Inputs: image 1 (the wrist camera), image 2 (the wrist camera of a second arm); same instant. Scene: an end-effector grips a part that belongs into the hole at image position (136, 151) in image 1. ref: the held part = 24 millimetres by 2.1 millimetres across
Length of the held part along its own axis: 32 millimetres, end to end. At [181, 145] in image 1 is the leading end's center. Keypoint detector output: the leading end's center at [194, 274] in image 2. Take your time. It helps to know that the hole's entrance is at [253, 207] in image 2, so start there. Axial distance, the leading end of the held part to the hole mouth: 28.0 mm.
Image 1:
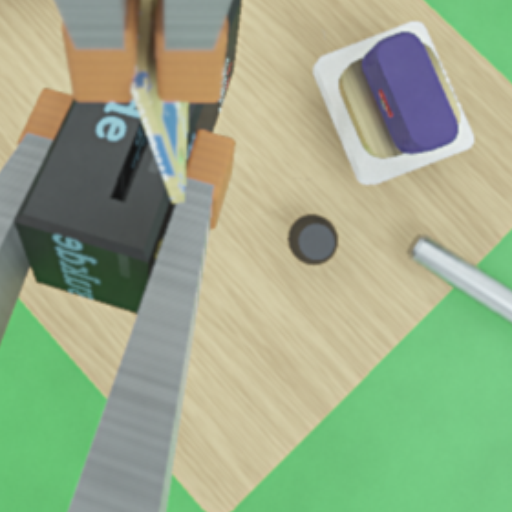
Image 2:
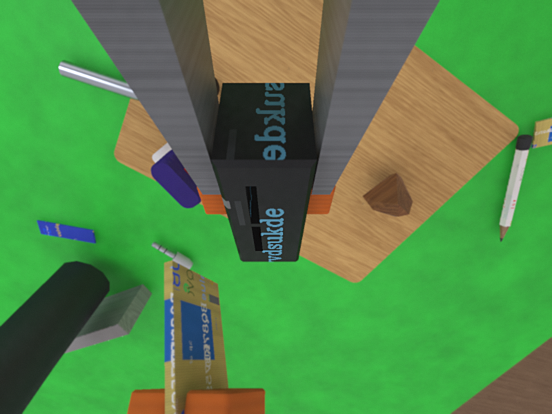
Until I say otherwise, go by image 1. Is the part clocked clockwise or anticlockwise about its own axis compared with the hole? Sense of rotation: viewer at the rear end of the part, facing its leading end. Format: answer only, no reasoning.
anticlockwise
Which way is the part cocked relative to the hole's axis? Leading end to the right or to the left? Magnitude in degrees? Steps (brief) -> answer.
Leading end at [181, 145]
30 mm back along its center line: [146, 36]
If it were straight, that would be at [184, 43]
The difference has a component of 37.5 px to the left
At about 6.52 px/mm, that's 37.5 / 6.52 = 5.8 mm
Its rear end leans asin(5.8 / 30) = 11° that way, so its leading end points to the right
Answer: right, 11 degrees
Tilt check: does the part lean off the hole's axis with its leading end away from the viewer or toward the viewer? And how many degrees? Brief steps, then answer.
If it were straight, the part would be seen about 31° from end-on
It's seen about 36° from end-on
Its rear end leans 36 - 31 = 5° away from the viewer, so its leading end points toward the viewer
Answer: toward, 5 degrees
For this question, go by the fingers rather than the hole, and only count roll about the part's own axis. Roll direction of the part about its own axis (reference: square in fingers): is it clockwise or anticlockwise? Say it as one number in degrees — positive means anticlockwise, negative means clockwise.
-2
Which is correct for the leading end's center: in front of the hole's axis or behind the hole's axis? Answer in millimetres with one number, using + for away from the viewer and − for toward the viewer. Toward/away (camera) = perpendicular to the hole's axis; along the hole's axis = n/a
-15.6
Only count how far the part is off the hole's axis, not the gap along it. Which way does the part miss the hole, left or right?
right
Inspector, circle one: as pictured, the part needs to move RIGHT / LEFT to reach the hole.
Left
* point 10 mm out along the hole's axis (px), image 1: [134, 127]
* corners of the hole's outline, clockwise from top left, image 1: [147, 105], [161, 109], [124, 202], [109, 198]
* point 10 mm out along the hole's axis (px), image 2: [252, 232]
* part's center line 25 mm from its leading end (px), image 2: [201, 381]
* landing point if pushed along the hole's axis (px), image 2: [207, 187]
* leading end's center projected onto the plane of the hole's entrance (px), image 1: [179, 214]
